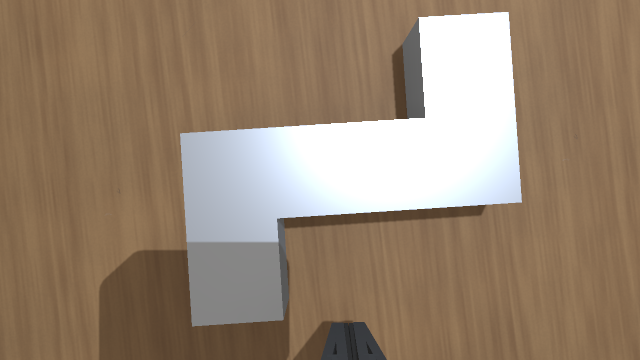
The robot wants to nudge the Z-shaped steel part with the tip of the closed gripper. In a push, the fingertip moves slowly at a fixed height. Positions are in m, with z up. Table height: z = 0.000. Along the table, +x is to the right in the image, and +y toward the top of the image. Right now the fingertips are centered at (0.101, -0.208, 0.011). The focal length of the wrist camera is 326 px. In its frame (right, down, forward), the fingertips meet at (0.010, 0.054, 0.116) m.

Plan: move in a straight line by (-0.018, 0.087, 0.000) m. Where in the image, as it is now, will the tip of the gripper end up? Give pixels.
(297, 86)

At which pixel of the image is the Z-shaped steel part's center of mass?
(348, 169)

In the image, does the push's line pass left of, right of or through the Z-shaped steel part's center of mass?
Left of it

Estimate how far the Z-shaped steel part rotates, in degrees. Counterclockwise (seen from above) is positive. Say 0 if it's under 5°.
-34

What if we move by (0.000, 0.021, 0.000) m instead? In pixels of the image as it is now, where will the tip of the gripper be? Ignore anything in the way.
(348, 273)
